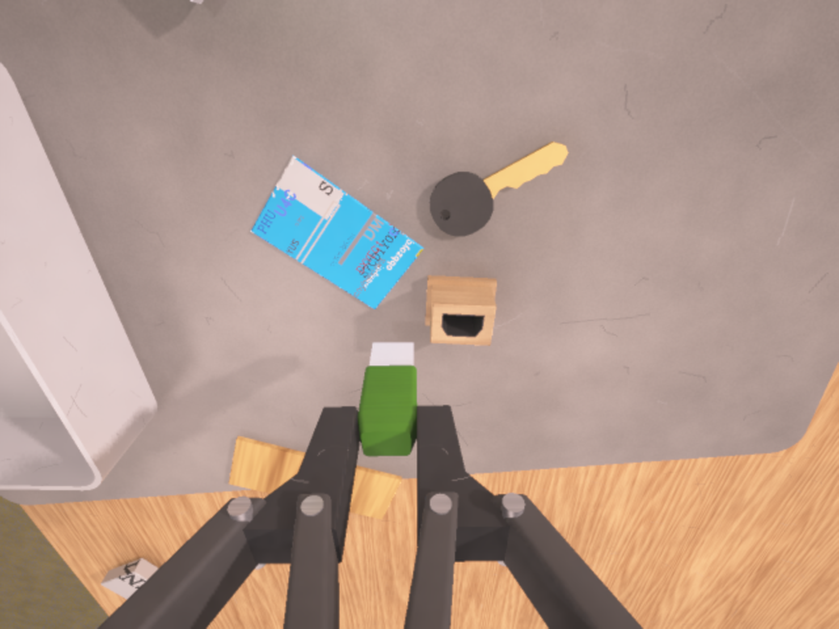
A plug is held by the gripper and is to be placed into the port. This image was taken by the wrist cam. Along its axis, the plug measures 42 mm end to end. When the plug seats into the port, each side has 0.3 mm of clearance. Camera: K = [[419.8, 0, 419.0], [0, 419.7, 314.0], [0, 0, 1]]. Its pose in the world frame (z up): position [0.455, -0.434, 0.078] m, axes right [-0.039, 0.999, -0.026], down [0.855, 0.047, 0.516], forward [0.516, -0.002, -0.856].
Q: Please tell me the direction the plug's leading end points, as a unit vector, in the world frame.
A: [0.00, -0.03, -1.00]
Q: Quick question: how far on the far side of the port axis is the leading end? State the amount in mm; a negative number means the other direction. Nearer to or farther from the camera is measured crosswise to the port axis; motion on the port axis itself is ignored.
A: 4.8
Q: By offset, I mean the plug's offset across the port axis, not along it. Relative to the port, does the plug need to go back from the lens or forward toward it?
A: Forward toward the lens, 4.8 mm.
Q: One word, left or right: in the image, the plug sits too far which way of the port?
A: left
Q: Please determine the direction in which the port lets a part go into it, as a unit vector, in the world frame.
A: [0.00, 0.00, -1.00]
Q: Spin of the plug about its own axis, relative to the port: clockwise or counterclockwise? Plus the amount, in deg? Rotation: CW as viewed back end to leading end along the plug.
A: 3° counterclockwise
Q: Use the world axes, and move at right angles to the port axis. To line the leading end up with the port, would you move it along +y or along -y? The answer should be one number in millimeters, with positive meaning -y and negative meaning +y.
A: -24.5
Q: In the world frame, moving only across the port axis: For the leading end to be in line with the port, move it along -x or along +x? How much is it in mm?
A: 5.8 mm -x
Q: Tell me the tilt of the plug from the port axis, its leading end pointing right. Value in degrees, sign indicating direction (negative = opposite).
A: -2
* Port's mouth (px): (462, 325)
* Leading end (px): (393, 352)
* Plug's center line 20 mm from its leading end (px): (390, 390)
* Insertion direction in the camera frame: [0.03, -0.52, 0.86]
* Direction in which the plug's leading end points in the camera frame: [-0.01, -0.52, 0.86]
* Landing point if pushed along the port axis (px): (395, 335)
